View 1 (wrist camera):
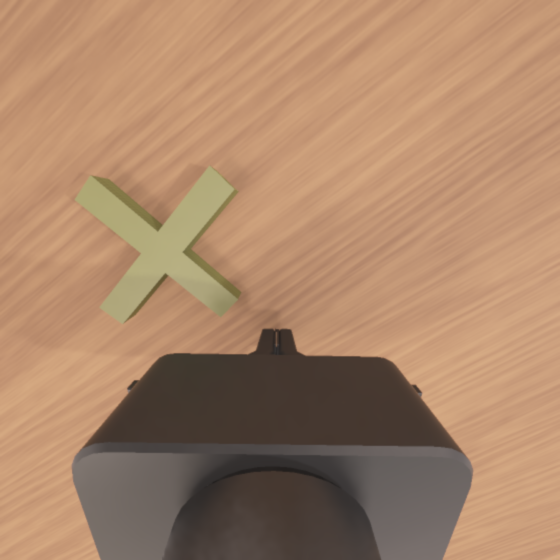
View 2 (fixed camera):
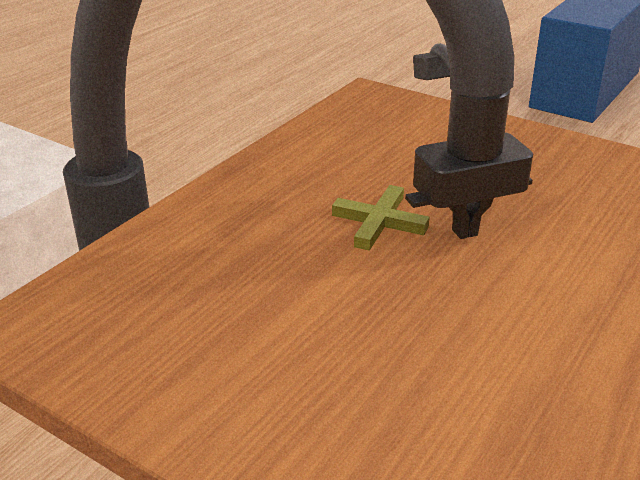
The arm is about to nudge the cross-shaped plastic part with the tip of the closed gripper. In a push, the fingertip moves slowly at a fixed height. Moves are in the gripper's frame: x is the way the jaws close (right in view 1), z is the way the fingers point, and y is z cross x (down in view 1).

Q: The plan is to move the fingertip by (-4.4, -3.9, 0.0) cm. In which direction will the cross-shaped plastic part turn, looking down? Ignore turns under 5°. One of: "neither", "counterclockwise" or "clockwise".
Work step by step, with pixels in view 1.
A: The push goes from (276, 341) to (208, 286).
In view 1, it goes mostly left.
The center of mass is at (167, 251).
The push's line passes through the center of mass.
Pushing left, through the center of mass, slides it with almost no turn.
Answer: neither

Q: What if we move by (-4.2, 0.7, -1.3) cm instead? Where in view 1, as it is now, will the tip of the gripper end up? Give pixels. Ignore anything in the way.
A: (210, 361)
